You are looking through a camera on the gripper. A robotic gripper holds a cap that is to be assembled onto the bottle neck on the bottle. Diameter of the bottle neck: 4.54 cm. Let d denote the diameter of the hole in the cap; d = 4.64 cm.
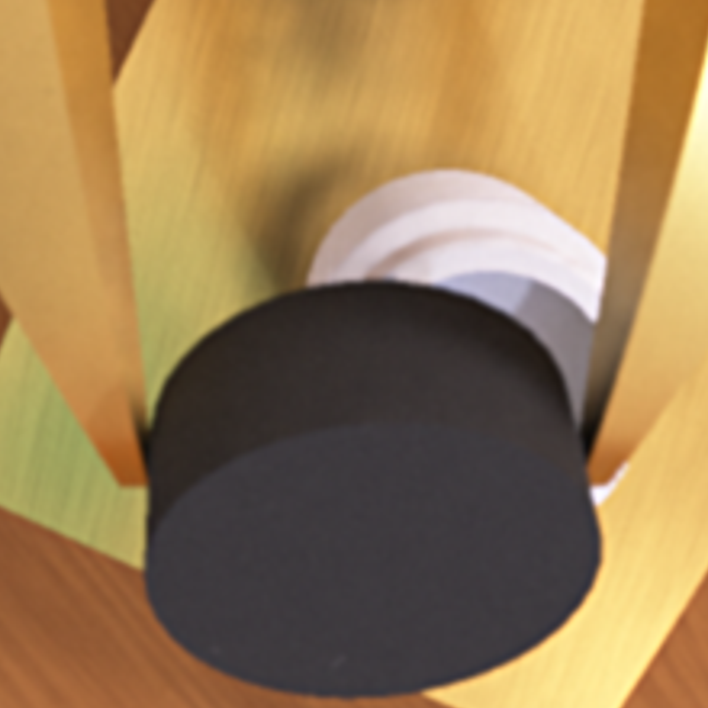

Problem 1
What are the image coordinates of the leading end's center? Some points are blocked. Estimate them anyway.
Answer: (362, 438)
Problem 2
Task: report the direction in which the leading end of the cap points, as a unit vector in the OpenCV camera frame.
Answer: [-0.05, -0.79, 0.61]
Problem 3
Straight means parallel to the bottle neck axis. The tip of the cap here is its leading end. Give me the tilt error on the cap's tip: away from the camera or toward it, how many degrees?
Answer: Toward the camera, 30°
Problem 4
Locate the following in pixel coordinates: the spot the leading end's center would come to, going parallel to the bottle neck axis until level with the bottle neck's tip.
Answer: (358, 391)
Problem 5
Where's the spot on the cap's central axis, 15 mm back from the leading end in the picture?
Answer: (371, 535)
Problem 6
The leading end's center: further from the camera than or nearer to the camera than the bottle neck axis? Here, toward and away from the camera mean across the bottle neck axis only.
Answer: nearer
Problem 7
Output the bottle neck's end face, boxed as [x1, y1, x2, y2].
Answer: [330, 247, 639, 548]
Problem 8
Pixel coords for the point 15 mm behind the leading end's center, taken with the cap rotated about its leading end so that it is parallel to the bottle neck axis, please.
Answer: (365, 478)
